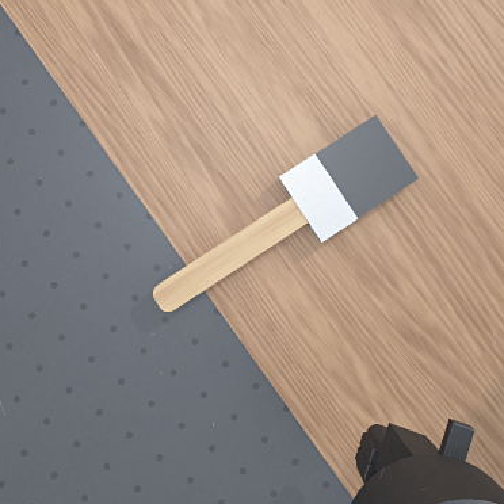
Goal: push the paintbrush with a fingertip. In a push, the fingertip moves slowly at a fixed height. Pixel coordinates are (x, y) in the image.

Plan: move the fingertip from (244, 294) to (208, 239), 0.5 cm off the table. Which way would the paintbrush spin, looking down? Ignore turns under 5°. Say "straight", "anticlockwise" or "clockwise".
clockwise
